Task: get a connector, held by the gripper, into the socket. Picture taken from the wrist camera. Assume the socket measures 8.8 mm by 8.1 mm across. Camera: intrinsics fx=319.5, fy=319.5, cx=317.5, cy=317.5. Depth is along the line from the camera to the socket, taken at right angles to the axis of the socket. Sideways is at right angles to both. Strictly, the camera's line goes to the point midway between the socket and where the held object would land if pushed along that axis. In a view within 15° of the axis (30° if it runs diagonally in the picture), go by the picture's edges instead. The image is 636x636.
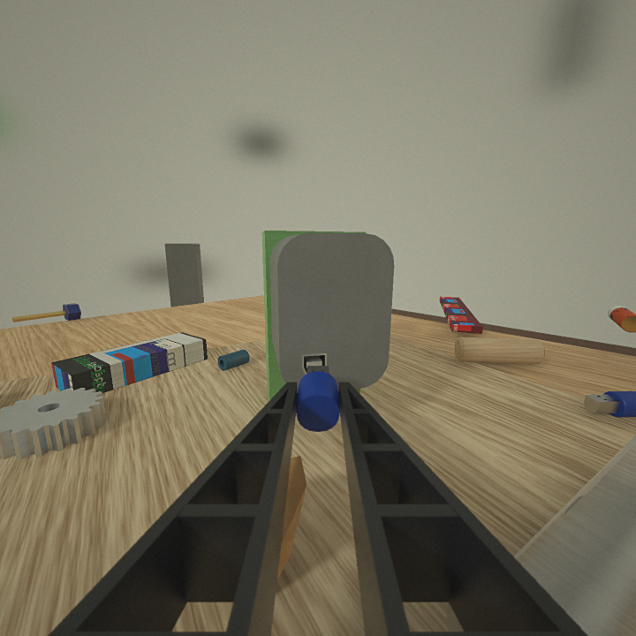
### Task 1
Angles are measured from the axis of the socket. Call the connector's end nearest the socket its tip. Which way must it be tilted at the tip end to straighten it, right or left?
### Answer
left
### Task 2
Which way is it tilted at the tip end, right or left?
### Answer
right
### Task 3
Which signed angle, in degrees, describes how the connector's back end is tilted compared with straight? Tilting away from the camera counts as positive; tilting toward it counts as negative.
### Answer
-6°
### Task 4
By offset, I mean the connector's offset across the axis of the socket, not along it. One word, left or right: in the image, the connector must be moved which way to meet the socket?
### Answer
right
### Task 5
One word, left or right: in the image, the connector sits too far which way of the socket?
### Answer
left
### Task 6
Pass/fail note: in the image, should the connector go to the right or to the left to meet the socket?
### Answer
To the right
